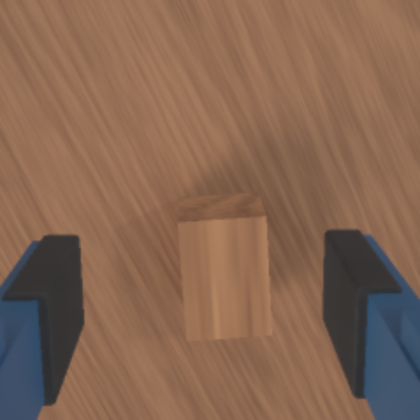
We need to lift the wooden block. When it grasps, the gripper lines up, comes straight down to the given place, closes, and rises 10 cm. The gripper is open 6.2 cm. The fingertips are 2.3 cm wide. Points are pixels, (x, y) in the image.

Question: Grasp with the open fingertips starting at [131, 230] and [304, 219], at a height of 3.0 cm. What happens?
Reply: The fingers miss it, and close on air.
